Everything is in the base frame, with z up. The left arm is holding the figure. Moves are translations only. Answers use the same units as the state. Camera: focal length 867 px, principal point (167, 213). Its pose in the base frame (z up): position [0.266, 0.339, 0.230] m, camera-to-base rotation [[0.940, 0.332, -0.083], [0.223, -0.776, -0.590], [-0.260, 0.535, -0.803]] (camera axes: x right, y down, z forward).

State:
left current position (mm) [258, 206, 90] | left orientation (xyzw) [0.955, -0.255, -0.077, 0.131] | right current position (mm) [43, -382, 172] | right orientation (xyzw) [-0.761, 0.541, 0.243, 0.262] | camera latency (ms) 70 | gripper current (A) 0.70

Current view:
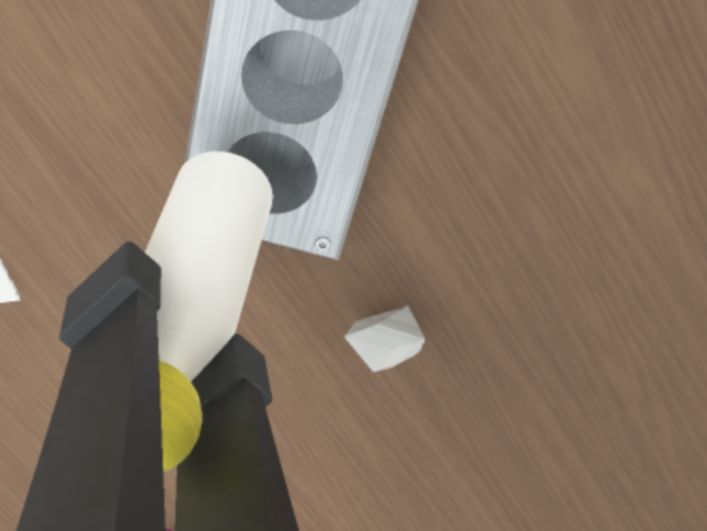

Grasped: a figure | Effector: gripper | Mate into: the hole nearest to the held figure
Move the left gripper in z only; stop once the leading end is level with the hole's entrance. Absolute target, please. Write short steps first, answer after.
Now at [258, 206, 90]
Move by [0, 0, -14]
x: 258 + 0 = 258
y: 206 + 0 = 206
z: 90 - 14 = 76
So: [258, 206, 76]

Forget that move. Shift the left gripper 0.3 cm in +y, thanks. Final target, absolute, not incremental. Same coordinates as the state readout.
[258, 209, 90]
